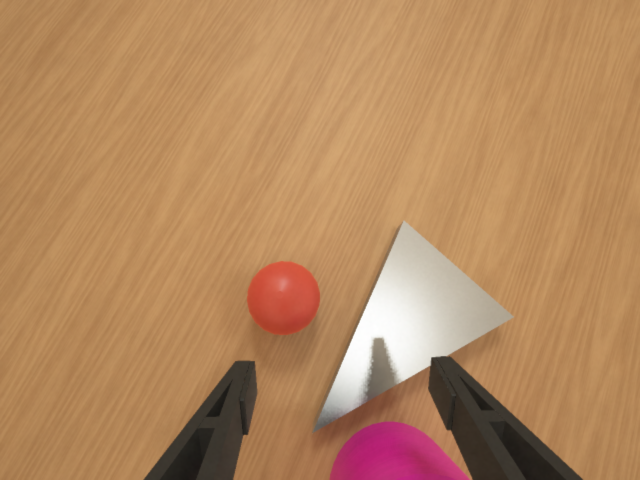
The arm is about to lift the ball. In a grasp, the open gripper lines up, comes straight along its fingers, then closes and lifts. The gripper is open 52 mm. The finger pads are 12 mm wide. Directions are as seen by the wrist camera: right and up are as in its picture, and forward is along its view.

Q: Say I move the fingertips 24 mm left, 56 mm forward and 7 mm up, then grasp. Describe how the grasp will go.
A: It's held firmly, and lifts cleanly.

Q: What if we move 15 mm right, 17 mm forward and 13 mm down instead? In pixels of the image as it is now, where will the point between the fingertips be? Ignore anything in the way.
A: [383, 393]

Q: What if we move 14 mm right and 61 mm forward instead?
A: [363, 323]

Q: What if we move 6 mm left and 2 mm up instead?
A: [321, 368]

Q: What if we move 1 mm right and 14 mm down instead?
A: [344, 422]
